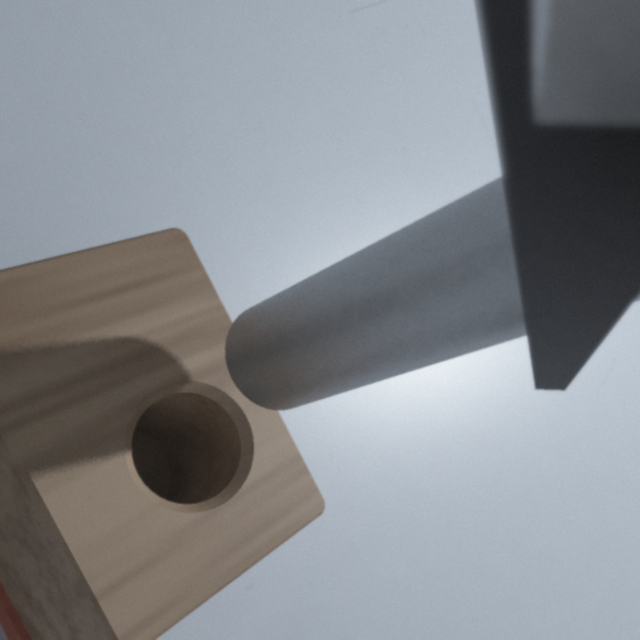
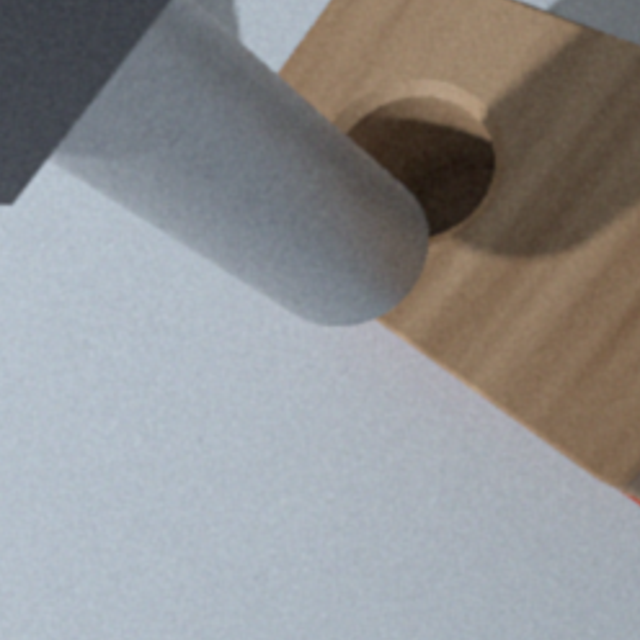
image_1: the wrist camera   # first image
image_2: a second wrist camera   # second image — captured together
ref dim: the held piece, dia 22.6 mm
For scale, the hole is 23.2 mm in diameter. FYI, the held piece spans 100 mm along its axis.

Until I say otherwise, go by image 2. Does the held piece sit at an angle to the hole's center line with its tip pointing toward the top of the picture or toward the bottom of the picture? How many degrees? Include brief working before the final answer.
Tip at (345, 249)
50 mm back along its center line: (140, 96)
If it were straight, that would be at (146, 122)
The difference has a component of 27.4 px toward the top of the picture
At about 8.07 px/mm, that's 27.4 / 8.07 = 3.4 mm
Its rear end leans asin(3.4 / 50) = 4° that way, so its tip points toward the bottom of the picture
So: Down, 4°
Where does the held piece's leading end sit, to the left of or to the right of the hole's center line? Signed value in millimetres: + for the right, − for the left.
-6.5
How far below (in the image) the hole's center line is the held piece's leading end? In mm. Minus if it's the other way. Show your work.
Tip at (345, 249), hole at (404, 162)
Gap along the axis ≈ 15.3 mm
Pushed straight in, it lands at (390, 278)
Its miss has a component of 107.5 px toward the bottom of the picture
Scale that way ≈ 6.43 px/mm
Offset = 107.5 / 6.43 = 16.7 mm
So: 16.7
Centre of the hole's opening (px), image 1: (193, 444)
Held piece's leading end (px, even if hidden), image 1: (272, 358)
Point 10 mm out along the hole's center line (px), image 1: (217, 434)
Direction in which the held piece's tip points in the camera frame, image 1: [-0.71, 0.26, 0.65]
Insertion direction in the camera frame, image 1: [-0.71, 0.32, 0.63]
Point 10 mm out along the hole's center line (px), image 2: (377, 140)
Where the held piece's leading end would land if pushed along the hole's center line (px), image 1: (235, 377)
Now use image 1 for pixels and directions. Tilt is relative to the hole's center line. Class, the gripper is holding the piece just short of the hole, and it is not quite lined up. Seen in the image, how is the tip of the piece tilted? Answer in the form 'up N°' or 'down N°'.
up 3°
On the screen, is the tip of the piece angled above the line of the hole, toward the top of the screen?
Yes
